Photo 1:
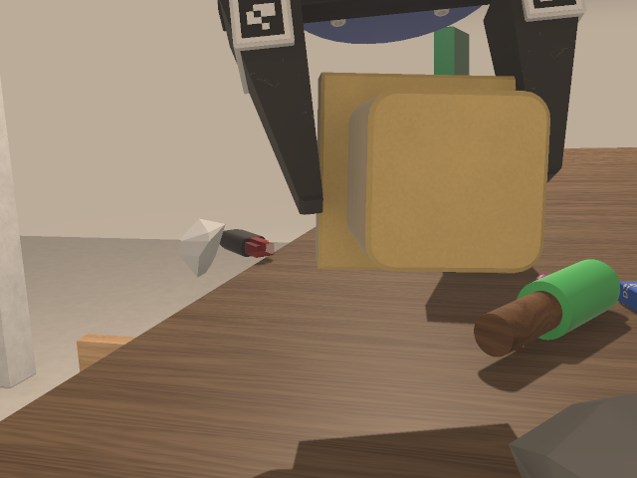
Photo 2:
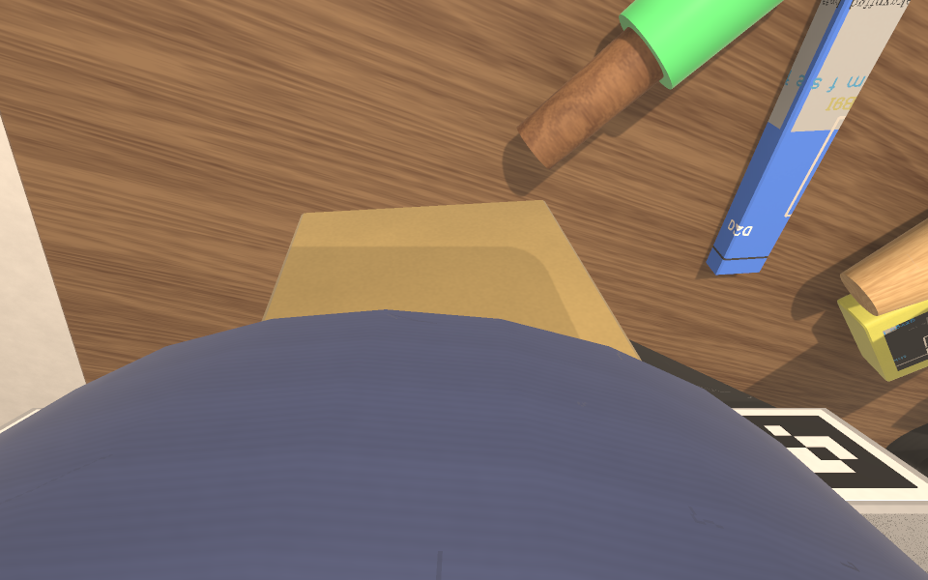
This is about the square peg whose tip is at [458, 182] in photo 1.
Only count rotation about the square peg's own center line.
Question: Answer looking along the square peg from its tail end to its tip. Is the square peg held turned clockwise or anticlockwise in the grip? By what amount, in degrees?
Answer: 7° anticlockwise
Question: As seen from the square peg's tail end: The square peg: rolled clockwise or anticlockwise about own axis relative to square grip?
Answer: Anticlockwise
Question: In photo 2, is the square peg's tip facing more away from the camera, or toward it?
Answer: Away
